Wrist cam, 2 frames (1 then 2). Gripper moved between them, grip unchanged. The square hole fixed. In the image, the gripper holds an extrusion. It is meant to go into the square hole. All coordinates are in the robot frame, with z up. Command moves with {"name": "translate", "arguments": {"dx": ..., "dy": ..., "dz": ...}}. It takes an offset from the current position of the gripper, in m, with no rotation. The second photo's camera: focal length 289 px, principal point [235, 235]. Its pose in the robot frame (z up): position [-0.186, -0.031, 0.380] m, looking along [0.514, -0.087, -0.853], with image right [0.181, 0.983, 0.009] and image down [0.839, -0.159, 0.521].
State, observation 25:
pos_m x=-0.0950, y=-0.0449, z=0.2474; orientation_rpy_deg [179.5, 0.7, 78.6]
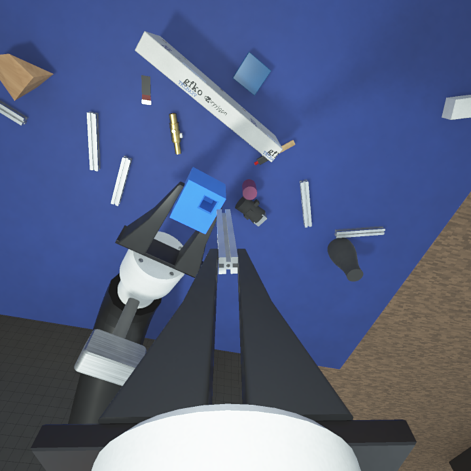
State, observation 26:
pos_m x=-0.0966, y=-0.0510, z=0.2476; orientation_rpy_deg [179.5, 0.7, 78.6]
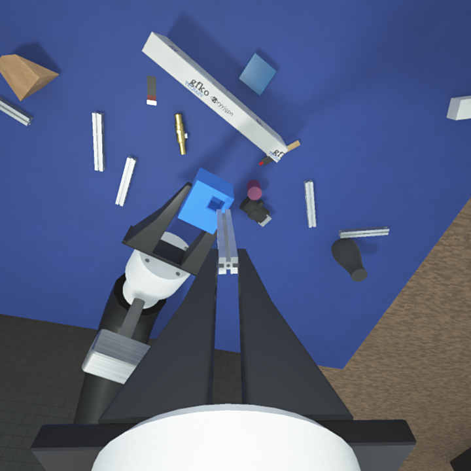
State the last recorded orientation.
[179.5, 0.7, 78.6]
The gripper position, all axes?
x=-0.0966, y=-0.0510, z=0.2476
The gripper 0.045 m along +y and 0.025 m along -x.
{"name": "translate", "arguments": {"dx": -0.0250, "dy": 0.0450, "dz": 0.0000}}
